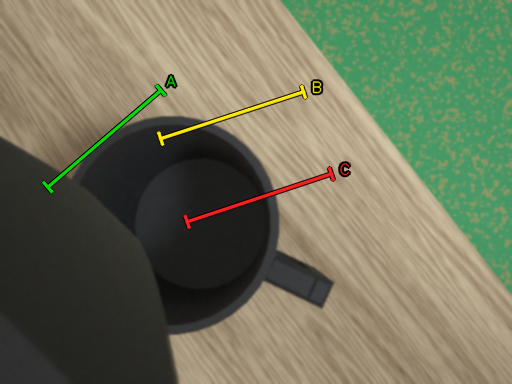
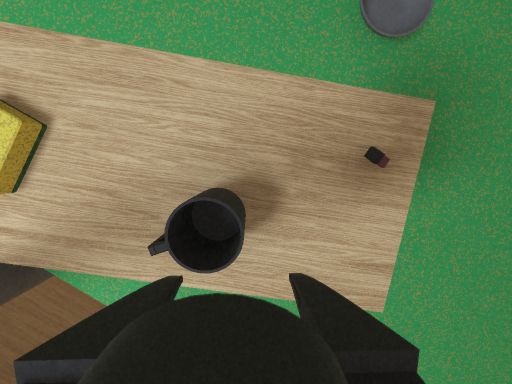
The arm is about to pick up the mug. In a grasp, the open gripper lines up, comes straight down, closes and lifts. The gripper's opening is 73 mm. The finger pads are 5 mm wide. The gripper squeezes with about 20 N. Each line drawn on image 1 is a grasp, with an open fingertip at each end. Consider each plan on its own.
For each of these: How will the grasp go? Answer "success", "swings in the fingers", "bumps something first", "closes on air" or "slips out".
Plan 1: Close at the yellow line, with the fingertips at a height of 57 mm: bumps something first
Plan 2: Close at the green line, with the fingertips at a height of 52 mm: closes on air
